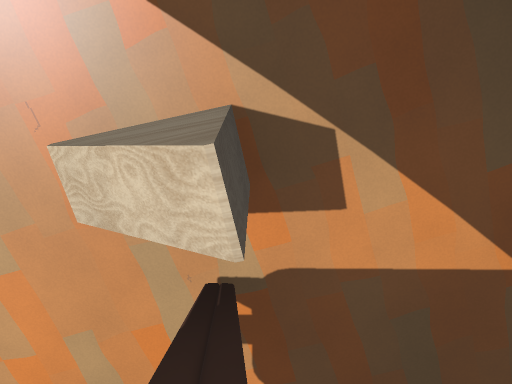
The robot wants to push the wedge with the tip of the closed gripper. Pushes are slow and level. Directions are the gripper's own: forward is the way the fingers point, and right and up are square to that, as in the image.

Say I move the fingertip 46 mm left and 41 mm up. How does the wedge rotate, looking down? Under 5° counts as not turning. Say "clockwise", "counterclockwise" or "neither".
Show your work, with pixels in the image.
The push goes from (219, 289) to (72, 178).
In the image, it goes mostly left.
The center of mass is at (166, 175). Projected to the push's height, it's at (175, 163).
The push's line passes below the center of mass.
Pushing left, below the center of mass, turns it clockwise.
Answer: clockwise
